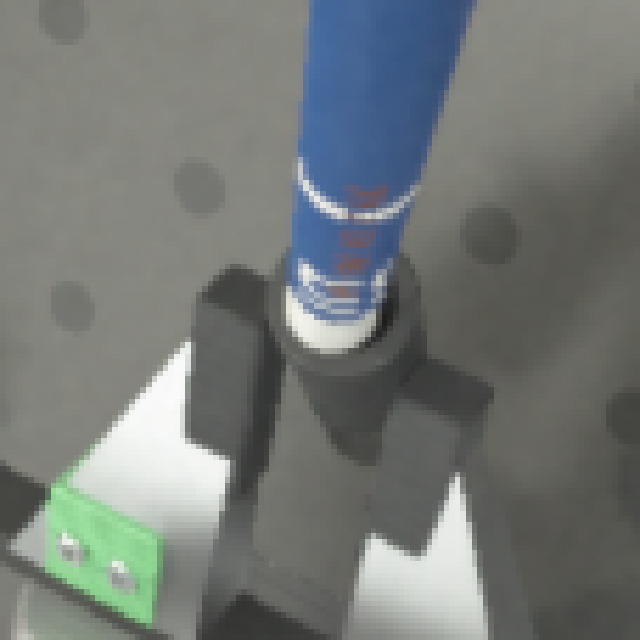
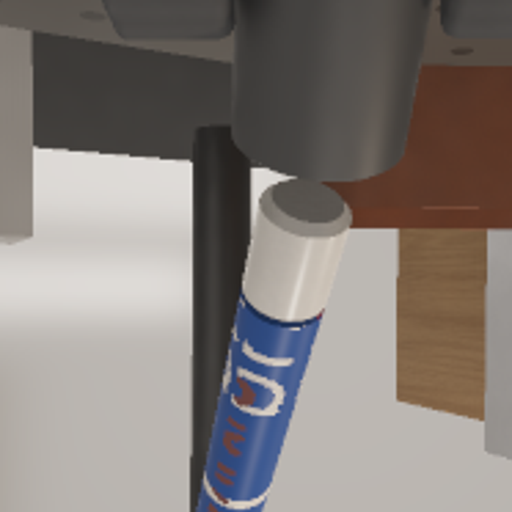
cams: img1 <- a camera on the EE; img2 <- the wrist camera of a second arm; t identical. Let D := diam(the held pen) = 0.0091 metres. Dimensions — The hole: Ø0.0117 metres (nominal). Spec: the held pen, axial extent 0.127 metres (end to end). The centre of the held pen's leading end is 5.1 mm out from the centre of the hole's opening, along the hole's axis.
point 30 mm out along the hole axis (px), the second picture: (293, 371)
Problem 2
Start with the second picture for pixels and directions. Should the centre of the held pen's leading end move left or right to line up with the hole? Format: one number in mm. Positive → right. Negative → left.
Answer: 0
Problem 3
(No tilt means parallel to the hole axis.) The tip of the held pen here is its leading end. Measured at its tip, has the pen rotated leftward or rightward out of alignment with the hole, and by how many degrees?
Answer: Rightward, 7°
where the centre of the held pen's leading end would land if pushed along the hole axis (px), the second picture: (313, 152)
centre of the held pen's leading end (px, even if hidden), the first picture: (331, 309)
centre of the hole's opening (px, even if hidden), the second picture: (318, 140)
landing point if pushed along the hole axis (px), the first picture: (335, 321)
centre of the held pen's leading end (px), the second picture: (308, 200)
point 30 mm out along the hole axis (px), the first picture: (315, 210)
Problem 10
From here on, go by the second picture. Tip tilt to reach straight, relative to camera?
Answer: 3° away from the camera.
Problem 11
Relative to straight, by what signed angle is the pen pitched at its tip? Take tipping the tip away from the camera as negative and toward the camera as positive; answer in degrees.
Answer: +3°
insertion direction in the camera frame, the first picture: [0.03, 0.23, 0.97]
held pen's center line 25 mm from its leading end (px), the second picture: (263, 374)
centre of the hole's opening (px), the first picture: (343, 299)
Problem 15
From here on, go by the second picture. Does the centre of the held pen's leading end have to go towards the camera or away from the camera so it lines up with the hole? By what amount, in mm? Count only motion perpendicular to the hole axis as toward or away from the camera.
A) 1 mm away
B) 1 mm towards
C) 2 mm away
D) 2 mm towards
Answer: C
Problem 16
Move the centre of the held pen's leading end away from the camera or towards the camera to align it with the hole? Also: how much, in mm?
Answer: 2 mm away
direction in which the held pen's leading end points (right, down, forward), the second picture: [0.21, -0.72, -0.66]
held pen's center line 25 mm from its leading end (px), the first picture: (345, 238)
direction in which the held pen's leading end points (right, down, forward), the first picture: [-0.10, 0.22, 0.97]
